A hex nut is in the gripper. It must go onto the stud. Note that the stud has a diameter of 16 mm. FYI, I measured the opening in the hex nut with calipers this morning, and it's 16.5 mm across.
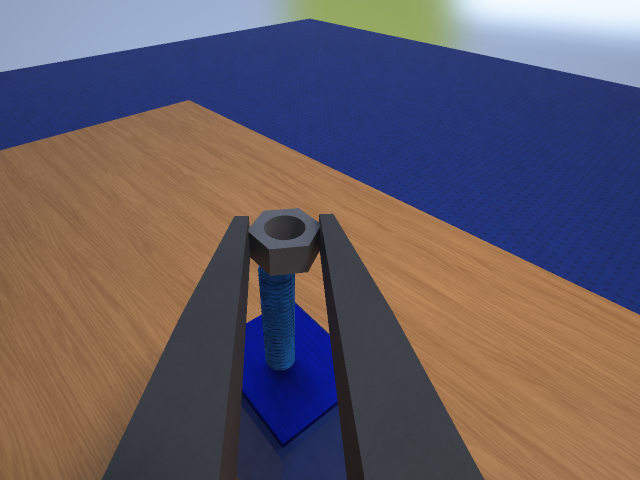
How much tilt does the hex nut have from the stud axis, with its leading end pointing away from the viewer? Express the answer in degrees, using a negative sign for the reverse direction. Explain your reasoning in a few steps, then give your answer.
If it were straight, the hex nut would be seen about 50° from end-on
It's seen about 50° from end-on
Its upper end leans 50 - 50 = 0°
=> 0
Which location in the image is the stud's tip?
(276, 267)
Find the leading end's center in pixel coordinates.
(285, 253)
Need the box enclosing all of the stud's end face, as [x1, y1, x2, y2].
[259, 256, 293, 279]
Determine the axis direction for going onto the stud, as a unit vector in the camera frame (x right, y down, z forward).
[-0.01, 0.79, 0.62]
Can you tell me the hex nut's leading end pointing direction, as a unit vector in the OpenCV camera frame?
[-0.02, 0.79, 0.62]
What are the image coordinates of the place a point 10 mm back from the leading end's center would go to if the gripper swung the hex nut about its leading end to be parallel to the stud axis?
(284, 234)
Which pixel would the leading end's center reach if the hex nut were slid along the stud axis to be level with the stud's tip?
(285, 267)
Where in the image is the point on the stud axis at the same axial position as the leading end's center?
(275, 253)
